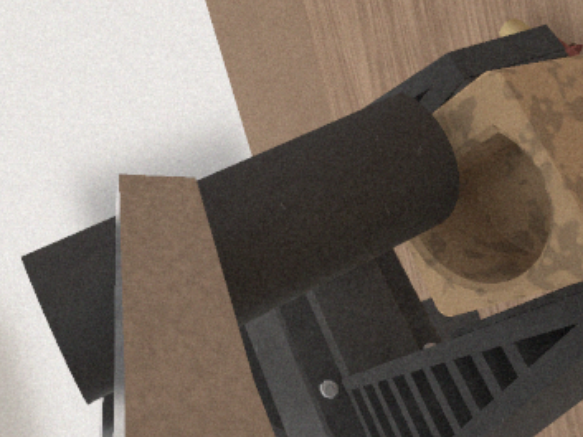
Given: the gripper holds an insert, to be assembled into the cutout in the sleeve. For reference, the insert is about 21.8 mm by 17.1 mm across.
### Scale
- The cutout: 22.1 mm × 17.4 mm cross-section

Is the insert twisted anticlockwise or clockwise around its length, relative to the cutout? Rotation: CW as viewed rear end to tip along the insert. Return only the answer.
anticlockwise

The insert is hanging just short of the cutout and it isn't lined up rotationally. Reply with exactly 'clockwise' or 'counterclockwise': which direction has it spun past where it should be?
counterclockwise

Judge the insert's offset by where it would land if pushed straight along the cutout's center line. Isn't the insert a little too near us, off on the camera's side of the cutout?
No

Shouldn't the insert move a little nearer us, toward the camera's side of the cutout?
Yes

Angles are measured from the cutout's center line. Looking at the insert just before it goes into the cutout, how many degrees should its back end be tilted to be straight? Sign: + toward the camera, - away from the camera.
+6°

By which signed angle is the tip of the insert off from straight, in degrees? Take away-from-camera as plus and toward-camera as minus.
-6°

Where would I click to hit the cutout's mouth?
(463, 206)

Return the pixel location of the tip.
(397, 160)

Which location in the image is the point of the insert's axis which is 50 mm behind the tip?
(81, 308)

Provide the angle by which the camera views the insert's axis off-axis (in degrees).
54 degrees

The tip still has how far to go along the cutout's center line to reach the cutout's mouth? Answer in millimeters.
2.7 mm

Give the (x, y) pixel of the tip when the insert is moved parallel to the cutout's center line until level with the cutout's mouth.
(411, 157)

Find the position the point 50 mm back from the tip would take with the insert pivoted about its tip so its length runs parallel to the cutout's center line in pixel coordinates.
(61, 238)

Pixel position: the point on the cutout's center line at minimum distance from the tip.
(448, 210)

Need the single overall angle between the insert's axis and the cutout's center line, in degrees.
12 degrees
